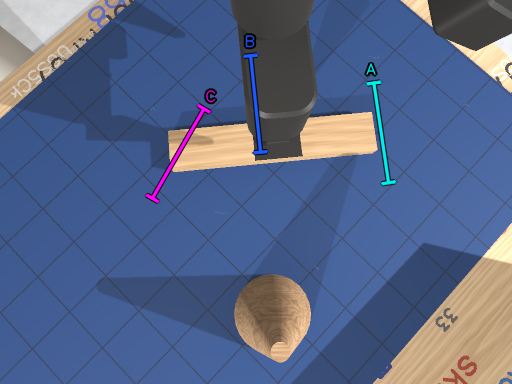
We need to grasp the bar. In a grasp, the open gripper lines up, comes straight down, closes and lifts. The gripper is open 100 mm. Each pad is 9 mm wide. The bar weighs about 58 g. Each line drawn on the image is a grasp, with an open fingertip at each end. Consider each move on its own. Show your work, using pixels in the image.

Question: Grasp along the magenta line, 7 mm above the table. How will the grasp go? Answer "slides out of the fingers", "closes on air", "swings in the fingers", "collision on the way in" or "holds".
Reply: Open fingertips: [152, 198] and [203, 108]
Way in: clear.
The fingers overlap it by 7 mm from their tips.
They meet a corner or a slope.
That's too steep for friction to hold.
Answer: slides out of the fingers

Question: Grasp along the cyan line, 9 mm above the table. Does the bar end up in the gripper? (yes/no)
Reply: Open fingertips: [373, 82] and [388, 182]
Way in: clear.
Between the pads: nothing. They close 3 mm to the side of it.
Answer: no
